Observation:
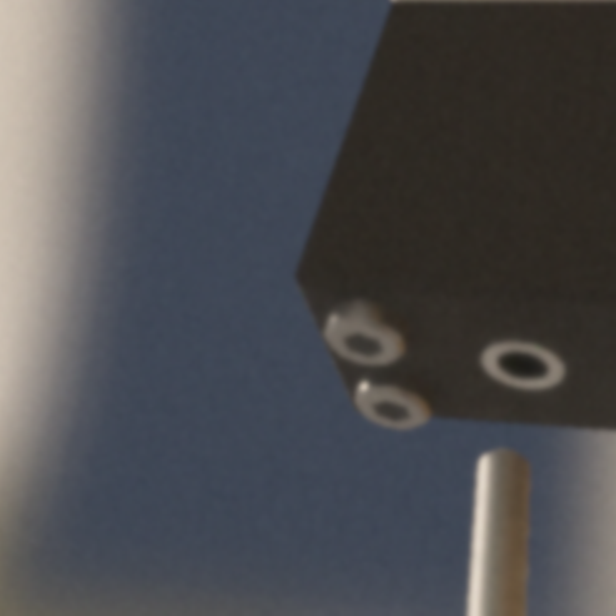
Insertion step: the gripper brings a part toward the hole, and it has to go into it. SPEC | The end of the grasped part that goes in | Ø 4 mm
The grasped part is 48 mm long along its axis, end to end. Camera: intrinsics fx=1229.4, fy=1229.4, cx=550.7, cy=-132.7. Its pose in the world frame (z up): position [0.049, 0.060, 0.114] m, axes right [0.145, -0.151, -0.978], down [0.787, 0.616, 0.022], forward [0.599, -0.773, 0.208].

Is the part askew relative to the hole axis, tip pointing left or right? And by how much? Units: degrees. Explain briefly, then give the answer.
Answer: Tip at [504, 460]
10 mm back along its center line: [498, 587]
If it were straight, that would be at [479, 598]
The difference has a component of 16.3 px right
At about 14.06 px/mm, that's 16.3 / 14.06 = 1.2 mm
Its tail end leans asin(1.2 / 10) = 7° that way, so its tip points left
So: 7 degrees left

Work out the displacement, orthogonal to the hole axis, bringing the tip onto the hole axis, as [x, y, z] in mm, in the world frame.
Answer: [0.3, 0.0, 0.0]

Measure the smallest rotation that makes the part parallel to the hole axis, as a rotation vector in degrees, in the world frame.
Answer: [9, 0, -9]

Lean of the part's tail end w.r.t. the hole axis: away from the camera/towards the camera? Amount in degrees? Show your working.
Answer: If it were straight, the part would be seen about 65° from end-on
It's seen about 54° from end-on
Its tail end leans 65 - 54 = 11° towards the camera, so its tip points away from the camera
So: 11 degrees towards

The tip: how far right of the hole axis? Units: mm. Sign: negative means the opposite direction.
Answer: -0.1

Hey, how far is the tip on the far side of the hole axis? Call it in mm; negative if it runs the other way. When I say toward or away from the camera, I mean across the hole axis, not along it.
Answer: -0.3
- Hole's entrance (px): [522, 365]
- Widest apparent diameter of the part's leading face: 36 px
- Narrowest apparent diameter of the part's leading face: 23 px
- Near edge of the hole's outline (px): [525, 351]
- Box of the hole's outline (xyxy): [495, 350, 550, 380]
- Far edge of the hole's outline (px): [520, 379]
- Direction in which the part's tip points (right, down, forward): [0.01, -0.47, 0.88]
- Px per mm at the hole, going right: 12.0
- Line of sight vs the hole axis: 61 degrees
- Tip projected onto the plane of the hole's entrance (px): [522, 363]
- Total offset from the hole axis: 0.3 mm
